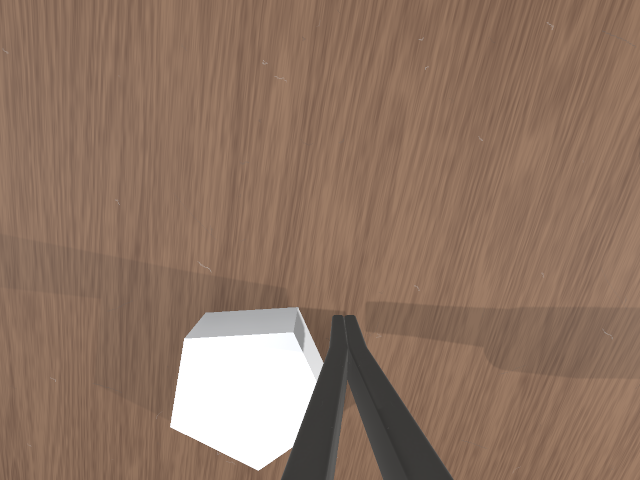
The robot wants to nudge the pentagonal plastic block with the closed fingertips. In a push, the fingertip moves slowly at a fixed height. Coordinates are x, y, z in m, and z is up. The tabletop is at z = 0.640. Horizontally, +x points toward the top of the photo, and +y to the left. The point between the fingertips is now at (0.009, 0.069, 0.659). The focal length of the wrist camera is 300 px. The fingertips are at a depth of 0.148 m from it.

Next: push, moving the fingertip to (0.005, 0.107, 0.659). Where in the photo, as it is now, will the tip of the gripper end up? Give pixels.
(268, 338)

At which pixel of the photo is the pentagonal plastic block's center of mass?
(254, 381)

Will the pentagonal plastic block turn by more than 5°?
Yes.
